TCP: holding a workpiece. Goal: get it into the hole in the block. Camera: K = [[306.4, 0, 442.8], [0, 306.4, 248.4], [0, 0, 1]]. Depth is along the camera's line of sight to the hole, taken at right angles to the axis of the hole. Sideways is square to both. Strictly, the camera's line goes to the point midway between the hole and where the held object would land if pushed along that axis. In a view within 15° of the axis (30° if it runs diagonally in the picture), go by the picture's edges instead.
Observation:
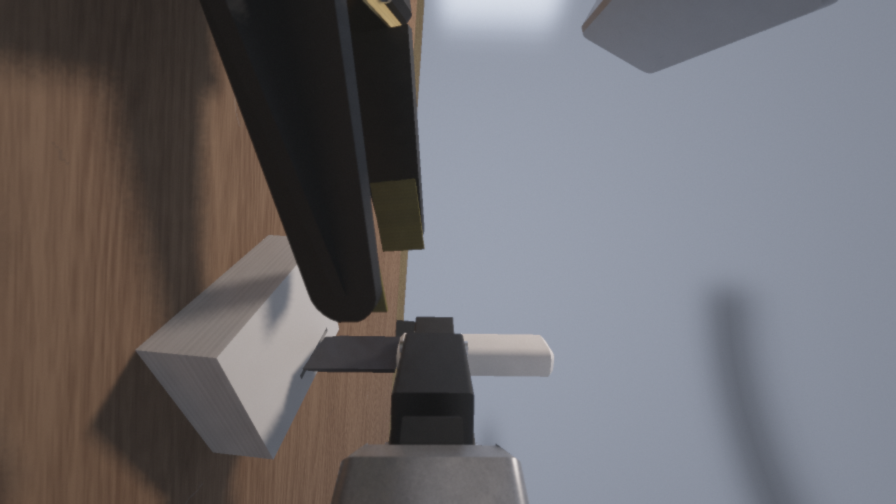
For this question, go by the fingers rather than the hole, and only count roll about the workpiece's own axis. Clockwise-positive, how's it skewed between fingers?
+18°

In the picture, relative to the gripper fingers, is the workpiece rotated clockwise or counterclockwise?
It's rotated clockwise.

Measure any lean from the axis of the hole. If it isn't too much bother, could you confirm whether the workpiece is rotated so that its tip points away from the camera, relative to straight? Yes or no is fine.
No

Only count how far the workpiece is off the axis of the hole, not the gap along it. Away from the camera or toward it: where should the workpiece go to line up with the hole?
Away from it

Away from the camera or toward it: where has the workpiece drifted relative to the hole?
Toward it

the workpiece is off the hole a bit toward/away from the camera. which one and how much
toward, 5 mm

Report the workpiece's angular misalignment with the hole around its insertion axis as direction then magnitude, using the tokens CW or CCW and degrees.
CW 19

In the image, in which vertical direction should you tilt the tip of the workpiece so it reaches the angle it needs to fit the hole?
Up

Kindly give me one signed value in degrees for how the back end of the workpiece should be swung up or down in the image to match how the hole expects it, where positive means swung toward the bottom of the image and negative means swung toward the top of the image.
+4°
